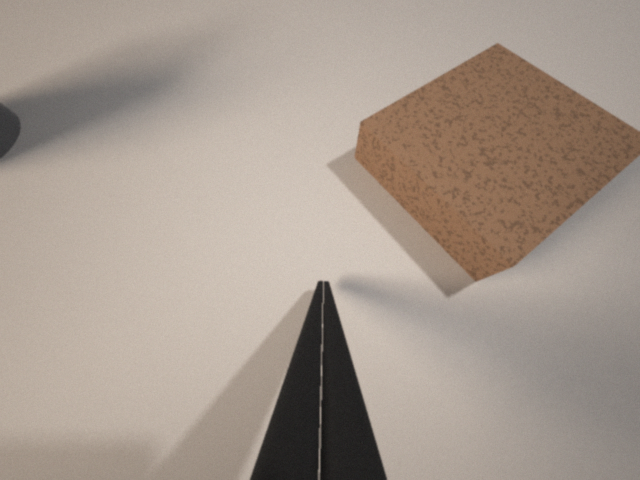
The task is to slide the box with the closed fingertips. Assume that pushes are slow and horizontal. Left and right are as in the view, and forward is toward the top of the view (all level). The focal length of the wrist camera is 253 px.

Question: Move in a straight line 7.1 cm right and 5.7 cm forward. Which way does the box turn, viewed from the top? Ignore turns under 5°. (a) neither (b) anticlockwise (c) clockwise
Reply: a
